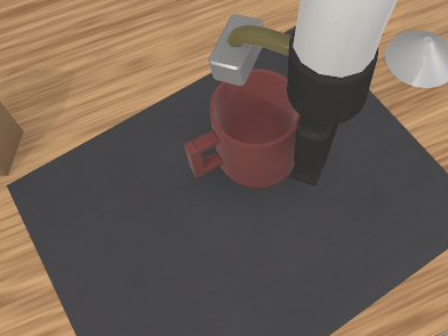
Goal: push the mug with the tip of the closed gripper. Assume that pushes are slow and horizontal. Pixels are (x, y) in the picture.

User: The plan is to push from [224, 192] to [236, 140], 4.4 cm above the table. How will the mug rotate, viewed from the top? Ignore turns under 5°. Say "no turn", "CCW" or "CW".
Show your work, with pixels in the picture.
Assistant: In the picture, it goes mostly up.
The center of mass is at [251, 136]. Projected to the push's height, it's at [250, 130].
The push's line passes left of the center of mass.
Pushing up, left of the center of mass, turns it clockwise.
Answer: CW
